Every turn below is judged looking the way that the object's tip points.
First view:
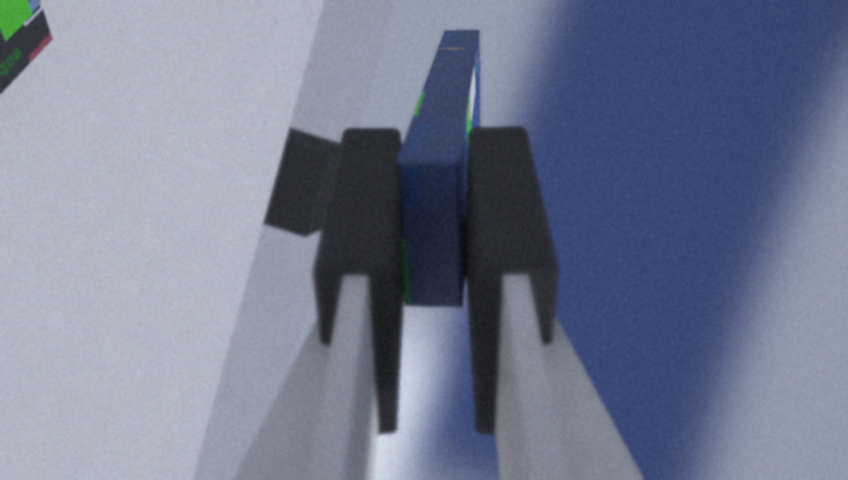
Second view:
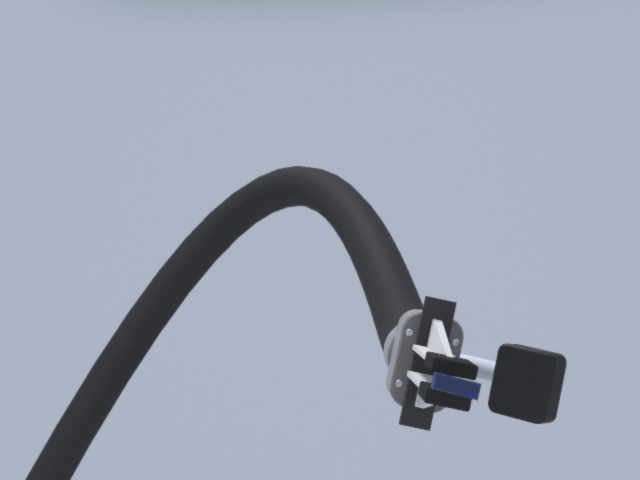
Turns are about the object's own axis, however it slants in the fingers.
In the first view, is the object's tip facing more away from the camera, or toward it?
Away
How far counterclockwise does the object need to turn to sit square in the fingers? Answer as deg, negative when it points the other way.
-2
